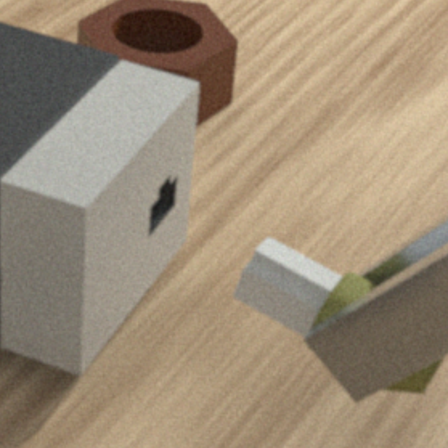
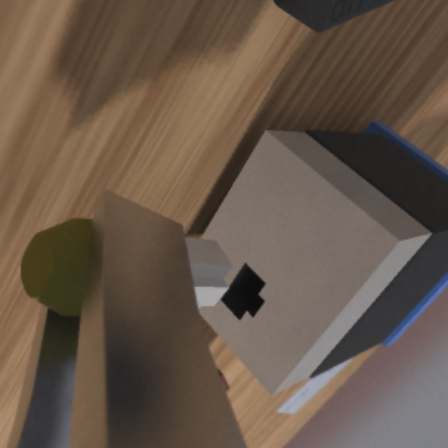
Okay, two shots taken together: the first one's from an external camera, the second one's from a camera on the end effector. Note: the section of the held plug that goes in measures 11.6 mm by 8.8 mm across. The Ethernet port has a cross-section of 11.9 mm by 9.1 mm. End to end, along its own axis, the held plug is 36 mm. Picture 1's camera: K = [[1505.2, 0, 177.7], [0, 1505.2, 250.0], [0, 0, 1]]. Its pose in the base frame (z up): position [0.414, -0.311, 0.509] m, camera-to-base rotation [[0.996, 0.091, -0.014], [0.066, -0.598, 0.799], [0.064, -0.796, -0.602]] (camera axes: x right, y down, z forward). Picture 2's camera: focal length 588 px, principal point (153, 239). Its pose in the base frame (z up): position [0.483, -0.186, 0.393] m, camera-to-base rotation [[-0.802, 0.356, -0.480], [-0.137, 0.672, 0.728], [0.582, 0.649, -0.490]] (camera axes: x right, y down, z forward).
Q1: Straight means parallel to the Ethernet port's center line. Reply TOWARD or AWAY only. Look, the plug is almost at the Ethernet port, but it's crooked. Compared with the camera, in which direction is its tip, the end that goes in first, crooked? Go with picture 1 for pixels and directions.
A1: TOWARD
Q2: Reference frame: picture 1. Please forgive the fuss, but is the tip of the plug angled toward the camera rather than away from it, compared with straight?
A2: Yes
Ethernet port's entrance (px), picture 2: (242, 291)
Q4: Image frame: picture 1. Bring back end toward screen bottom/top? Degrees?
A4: Toward screen top, 11°
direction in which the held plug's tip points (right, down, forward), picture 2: [0.77, 0.08, 0.64]
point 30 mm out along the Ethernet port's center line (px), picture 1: (314, 254)
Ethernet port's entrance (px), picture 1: (163, 206)
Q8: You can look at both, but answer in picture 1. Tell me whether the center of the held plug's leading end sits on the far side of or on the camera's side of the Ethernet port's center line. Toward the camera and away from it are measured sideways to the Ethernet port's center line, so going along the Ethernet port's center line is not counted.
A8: camera's side
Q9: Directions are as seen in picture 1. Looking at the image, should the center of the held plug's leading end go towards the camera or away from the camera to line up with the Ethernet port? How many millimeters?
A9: away, 10.3 mm
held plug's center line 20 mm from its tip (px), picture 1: (352, 322)
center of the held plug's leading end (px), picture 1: (251, 267)
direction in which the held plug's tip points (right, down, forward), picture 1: [-0.85, -0.47, 0.23]
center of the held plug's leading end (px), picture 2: (208, 274)
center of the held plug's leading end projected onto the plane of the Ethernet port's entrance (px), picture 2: (274, 260)
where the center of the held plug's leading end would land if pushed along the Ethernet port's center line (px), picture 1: (136, 229)
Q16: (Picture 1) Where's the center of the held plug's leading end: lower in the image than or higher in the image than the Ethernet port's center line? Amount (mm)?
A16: lower, 5.5 mm
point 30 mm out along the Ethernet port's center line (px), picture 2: (148, 317)
